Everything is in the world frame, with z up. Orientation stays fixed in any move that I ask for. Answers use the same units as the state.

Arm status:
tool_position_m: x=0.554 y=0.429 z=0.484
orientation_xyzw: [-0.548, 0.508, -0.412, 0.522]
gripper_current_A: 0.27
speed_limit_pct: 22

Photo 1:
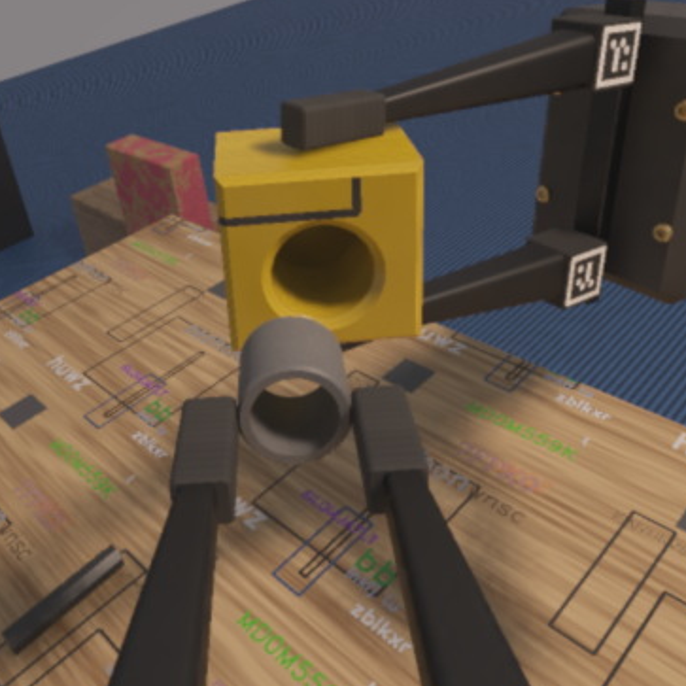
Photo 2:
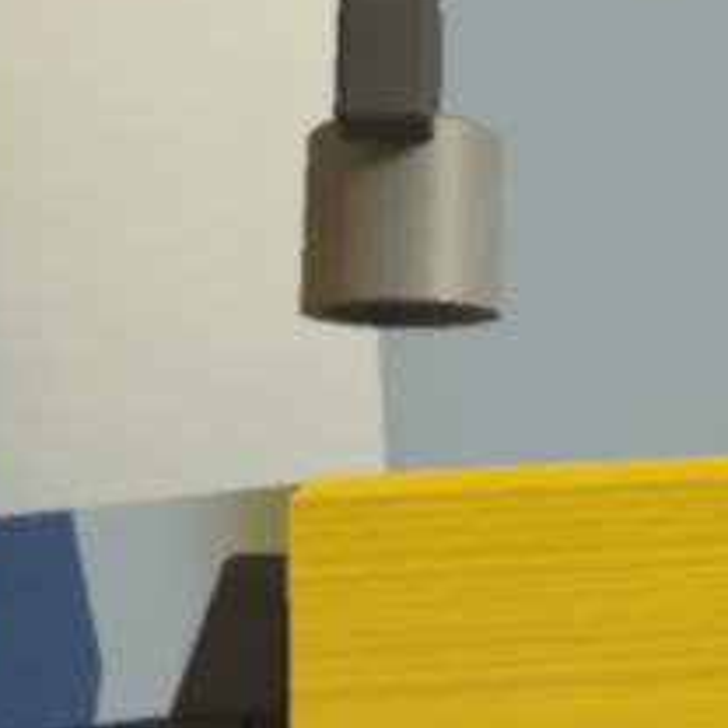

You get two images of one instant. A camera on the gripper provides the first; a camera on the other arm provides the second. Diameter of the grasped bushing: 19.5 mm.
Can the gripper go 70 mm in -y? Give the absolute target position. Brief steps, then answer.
Now at x=0.554 y=0.429 z=0.484
Move by x=0.000 y=-0.070 z=0.000
x: 0.554 + 0.000 = 0.554
y: 0.429 - 0.070 = 0.359
z: 0.484 + 0.000 = 0.484
Answer: x=0.554 y=0.359 z=0.484
